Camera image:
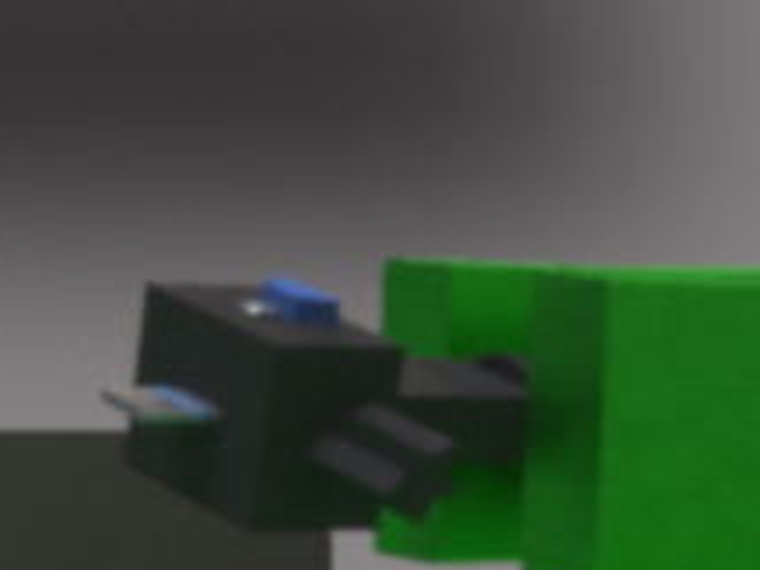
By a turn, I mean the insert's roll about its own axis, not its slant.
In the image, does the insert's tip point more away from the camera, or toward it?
toward
